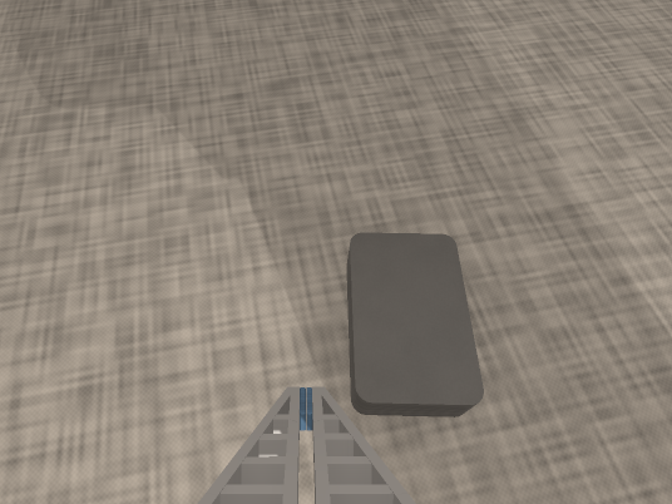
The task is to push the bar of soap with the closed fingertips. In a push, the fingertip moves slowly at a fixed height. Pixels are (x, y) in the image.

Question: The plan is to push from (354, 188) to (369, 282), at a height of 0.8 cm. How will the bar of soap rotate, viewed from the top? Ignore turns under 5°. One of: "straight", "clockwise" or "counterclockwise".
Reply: counterclockwise
